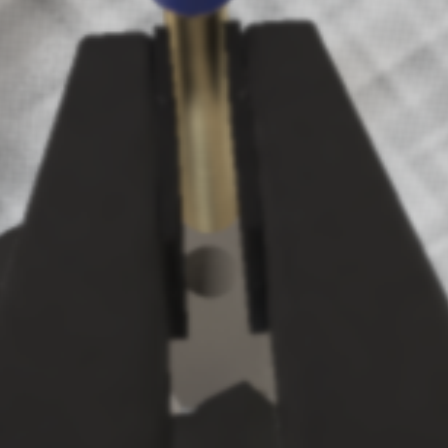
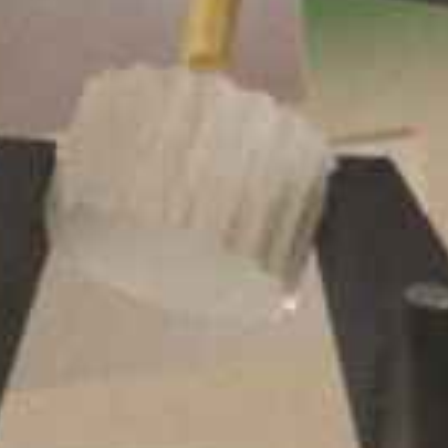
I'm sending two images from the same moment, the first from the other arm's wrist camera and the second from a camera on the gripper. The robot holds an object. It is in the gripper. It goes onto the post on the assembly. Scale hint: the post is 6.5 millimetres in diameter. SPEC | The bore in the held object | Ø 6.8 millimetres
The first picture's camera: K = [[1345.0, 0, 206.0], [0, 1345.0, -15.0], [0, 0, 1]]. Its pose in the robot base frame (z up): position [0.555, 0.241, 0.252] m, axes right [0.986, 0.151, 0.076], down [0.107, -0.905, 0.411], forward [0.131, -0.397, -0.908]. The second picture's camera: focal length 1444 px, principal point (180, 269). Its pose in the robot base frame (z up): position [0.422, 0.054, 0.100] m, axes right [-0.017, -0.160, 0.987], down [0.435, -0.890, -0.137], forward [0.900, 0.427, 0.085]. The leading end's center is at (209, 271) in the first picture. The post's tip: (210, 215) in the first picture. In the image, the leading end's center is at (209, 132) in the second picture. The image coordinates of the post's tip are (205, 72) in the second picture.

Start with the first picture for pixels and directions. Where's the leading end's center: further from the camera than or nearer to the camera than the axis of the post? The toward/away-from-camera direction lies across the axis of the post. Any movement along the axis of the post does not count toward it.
nearer
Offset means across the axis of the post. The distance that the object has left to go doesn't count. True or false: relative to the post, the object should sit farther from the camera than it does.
True
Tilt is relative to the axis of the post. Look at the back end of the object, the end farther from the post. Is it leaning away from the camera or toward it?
Away
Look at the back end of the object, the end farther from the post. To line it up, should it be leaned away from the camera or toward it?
Toward it
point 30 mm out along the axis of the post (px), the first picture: (221, 360)
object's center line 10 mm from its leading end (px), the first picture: (205, 309)
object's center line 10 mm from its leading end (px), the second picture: (186, 202)
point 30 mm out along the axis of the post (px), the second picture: (170, 296)
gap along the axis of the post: 8.3 mm
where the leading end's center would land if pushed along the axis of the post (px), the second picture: (219, 72)
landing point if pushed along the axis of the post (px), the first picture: (206, 227)
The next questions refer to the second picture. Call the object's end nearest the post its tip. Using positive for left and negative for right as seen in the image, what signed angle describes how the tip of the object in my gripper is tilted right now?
-9°
